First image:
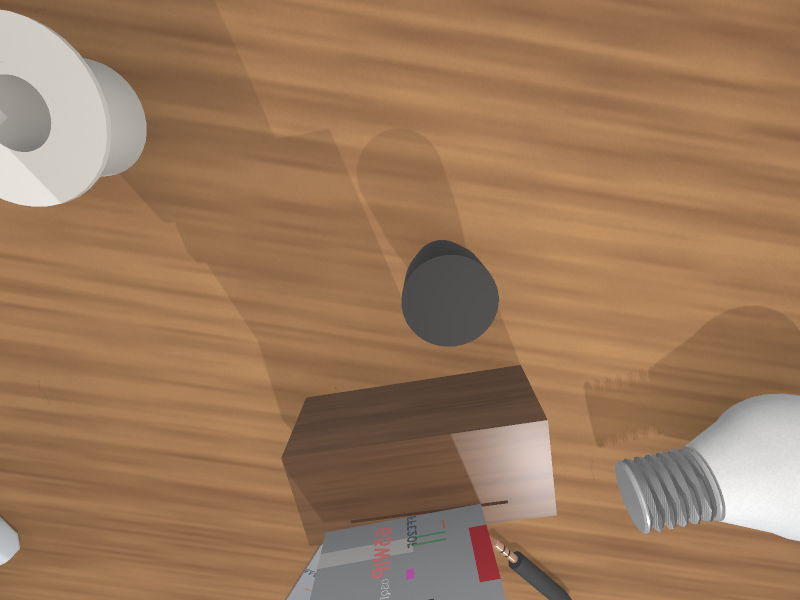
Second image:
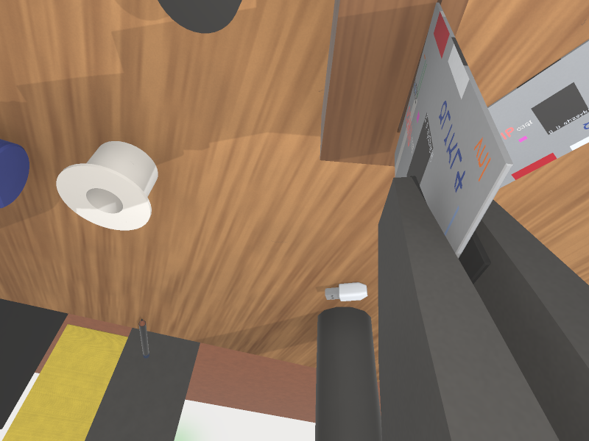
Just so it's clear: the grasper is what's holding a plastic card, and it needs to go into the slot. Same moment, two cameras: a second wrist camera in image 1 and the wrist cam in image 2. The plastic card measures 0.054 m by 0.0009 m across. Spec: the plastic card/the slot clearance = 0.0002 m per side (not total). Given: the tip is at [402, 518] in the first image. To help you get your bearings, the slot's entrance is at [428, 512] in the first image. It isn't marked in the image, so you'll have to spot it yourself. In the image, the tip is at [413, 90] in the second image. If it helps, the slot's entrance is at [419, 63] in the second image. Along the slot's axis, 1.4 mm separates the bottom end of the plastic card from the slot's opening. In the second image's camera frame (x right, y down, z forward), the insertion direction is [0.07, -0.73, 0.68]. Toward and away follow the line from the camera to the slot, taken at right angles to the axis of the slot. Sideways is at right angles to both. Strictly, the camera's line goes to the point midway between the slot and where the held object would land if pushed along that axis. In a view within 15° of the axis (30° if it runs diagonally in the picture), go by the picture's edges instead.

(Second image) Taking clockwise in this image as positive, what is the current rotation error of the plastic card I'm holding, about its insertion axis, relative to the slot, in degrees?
-2°

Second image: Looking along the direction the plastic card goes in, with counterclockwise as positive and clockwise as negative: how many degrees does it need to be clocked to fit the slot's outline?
-2°

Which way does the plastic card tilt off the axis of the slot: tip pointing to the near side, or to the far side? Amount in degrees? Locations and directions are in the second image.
Far side, 6°

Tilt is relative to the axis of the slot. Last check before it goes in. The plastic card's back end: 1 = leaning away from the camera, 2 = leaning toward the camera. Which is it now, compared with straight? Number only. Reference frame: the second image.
2

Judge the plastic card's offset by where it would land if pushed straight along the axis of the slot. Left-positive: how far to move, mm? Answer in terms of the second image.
-5.0 mm

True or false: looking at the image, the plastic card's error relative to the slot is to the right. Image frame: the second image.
False

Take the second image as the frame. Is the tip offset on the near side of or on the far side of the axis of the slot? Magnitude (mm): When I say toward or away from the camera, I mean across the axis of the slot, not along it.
Far side, 7.3 mm

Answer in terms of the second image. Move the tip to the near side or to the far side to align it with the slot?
Near side
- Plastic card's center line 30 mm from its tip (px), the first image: [403, 591]
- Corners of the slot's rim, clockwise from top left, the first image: [353, 520], [504, 500], [505, 503], [353, 523]
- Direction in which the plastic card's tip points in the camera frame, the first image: [0.00, -0.20, 0.98]
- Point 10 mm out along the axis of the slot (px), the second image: [425, 76]
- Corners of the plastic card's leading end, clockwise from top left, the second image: [434, 7], [437, 7], [397, 151], [395, 151]
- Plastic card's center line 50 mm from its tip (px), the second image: [423, 171]
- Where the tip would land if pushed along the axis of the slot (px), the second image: [412, 88]
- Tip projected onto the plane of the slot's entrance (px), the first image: [403, 515]
